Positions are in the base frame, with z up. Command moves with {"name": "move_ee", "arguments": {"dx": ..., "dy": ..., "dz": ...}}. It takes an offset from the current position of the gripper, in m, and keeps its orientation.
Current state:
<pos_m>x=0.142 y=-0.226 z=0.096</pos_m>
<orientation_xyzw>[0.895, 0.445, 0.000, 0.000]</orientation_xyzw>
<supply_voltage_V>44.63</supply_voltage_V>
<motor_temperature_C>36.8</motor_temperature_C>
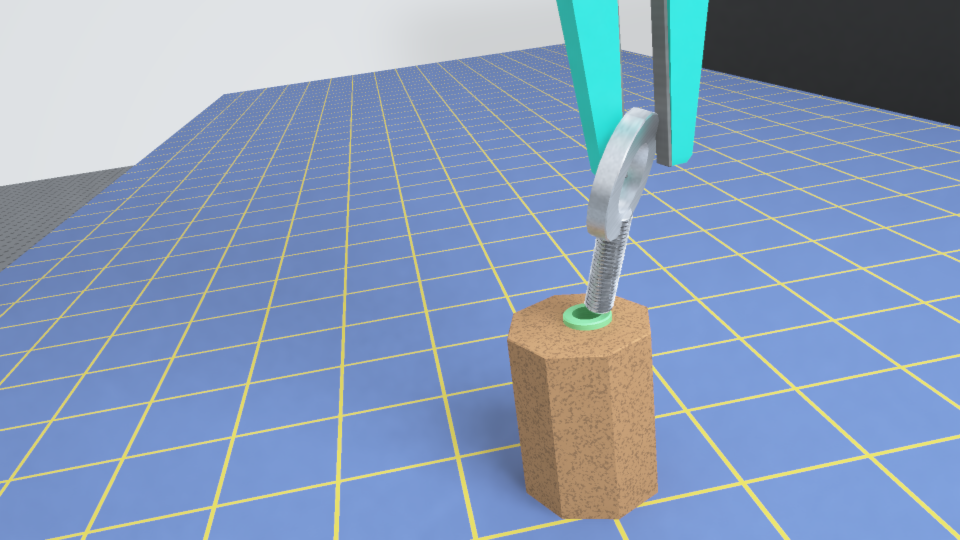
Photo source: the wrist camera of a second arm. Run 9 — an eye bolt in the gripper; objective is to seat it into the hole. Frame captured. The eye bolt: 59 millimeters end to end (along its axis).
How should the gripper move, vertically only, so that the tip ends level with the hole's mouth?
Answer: {"name": "move_ee", "arguments": {"dx": 0.000, "dy": 0.000, "dz": -0.002}}
